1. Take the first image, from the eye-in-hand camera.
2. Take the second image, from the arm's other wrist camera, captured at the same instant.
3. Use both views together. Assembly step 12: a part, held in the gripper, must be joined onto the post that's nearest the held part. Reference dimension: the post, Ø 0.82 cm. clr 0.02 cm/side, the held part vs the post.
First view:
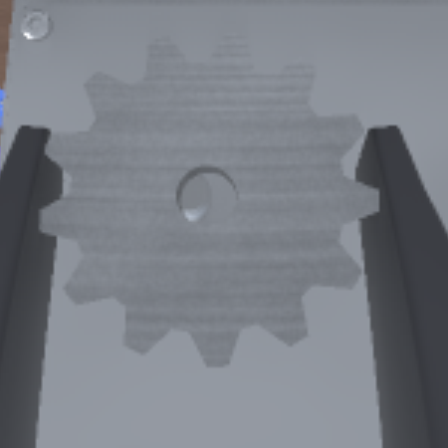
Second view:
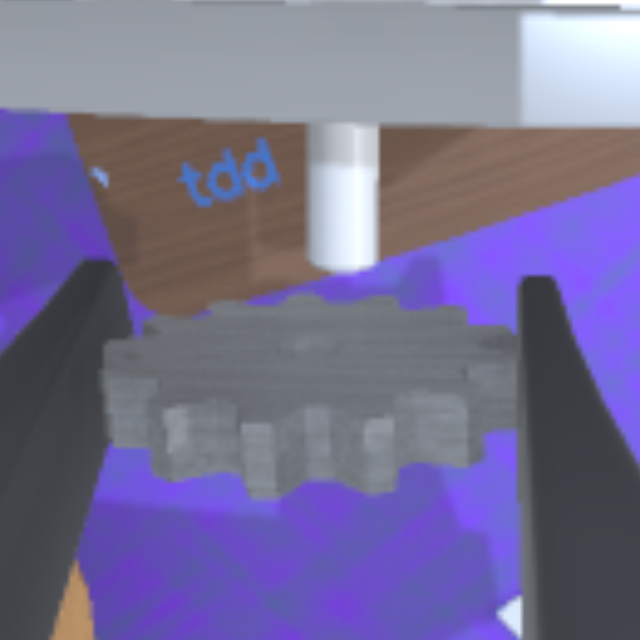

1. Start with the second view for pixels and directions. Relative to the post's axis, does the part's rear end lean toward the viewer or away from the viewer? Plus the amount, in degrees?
Toward, 1°
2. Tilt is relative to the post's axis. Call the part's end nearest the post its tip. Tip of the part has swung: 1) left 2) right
1
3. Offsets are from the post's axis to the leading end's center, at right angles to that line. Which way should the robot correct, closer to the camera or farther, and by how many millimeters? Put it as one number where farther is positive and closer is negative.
+1.8 mm
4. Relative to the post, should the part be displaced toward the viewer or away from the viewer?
Away from the viewer
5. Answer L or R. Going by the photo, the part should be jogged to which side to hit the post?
R
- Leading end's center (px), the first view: x=208, y=200
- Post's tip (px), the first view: x=186, y=191
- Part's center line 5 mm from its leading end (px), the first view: x=207, y=197
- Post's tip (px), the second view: x=342, y=265
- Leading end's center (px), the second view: x=309, y=347
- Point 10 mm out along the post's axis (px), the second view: x=343, y=346
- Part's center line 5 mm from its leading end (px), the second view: x=311, y=387
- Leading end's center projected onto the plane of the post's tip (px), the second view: x=307, y=269
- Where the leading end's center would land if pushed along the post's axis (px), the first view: x=208, y=205
